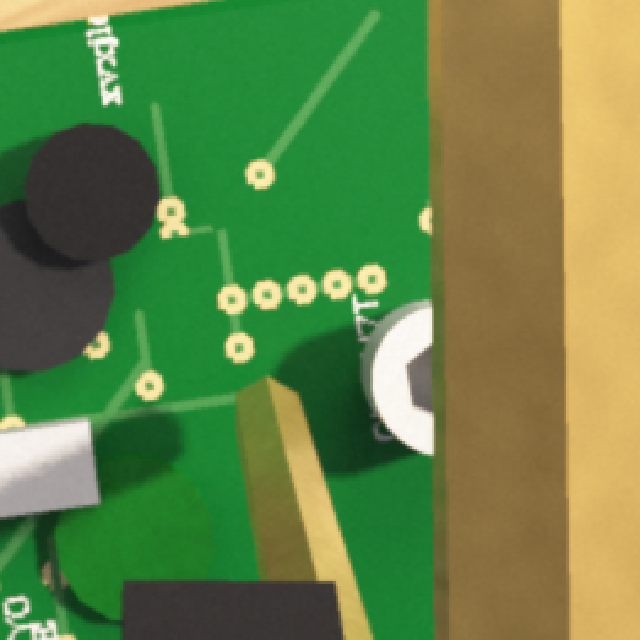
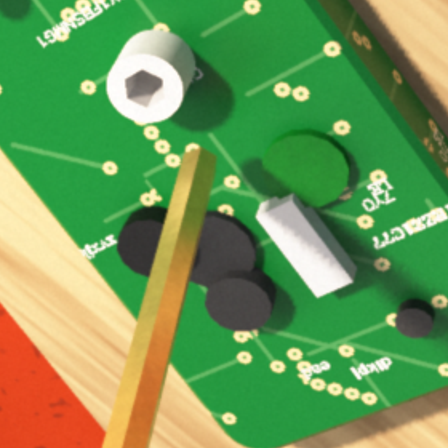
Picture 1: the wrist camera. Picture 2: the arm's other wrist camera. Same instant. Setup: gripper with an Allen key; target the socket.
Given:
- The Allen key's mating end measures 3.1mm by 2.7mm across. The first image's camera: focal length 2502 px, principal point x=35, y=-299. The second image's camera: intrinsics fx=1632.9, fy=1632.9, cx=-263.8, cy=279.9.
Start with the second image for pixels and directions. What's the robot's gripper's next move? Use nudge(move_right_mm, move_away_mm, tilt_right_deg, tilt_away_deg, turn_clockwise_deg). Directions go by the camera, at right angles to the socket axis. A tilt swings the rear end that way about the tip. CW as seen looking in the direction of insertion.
nudge(-6.7, -4.1, -4, 3, -8)
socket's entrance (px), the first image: x=445, y=381
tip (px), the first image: x=266, y=411
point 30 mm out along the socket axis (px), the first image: x=574, y=468
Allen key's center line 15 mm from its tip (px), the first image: x=285, y=491
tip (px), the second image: x=200, y=161
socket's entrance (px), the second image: x=144, y=88
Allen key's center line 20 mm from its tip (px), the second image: x=166, y=290
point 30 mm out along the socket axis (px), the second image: x=39, y=287
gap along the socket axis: 0.000 m
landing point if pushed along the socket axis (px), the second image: x=200, y=160
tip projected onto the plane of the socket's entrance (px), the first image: x=266, y=410
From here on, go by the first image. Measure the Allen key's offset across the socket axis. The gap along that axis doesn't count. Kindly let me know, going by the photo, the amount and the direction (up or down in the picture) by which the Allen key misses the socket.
Down, 1 mm
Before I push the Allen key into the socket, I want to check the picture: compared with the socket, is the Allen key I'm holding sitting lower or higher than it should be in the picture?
lower
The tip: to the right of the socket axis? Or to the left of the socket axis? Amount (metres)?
0.008 m left
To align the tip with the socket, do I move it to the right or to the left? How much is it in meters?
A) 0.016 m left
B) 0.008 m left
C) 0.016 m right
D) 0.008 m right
D
